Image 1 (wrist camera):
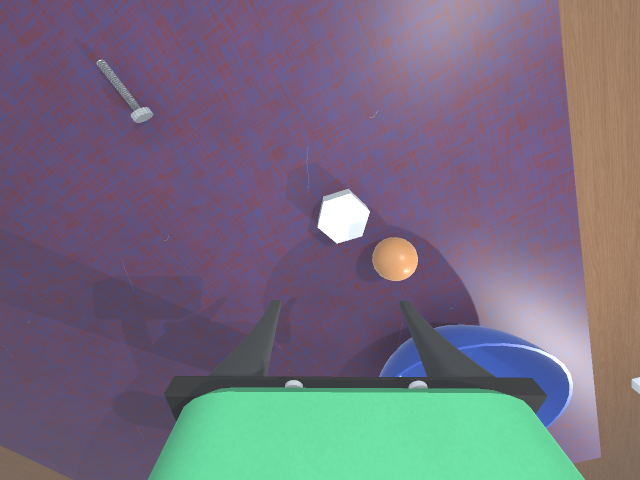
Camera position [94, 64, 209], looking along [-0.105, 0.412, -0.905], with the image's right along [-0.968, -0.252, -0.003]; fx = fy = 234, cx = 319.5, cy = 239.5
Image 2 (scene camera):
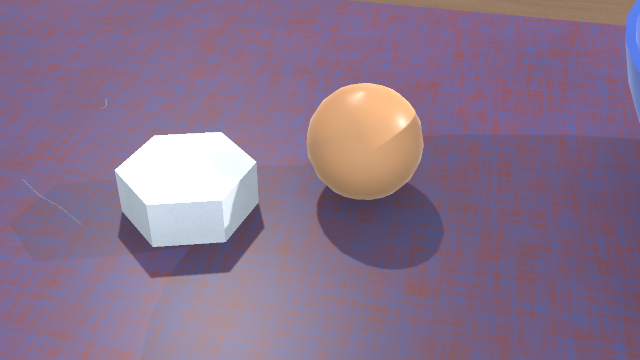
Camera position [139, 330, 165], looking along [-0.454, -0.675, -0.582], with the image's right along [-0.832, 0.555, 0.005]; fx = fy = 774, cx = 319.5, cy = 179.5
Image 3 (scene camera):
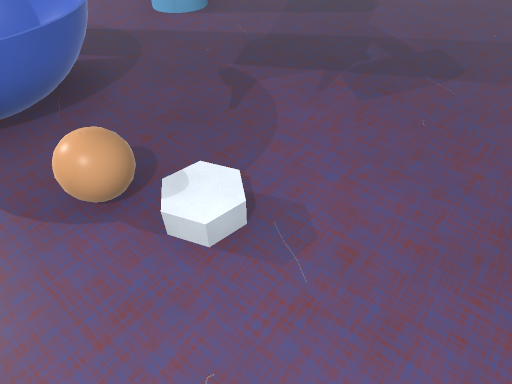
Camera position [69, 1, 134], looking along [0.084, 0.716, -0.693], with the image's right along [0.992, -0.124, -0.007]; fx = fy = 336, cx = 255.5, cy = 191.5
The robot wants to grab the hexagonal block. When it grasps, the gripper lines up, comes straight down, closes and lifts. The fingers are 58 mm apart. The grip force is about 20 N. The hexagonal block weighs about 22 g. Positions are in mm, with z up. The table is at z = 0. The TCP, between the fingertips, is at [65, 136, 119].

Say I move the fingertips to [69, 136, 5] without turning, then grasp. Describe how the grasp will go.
A finger hits the hexagonal block on the way in.
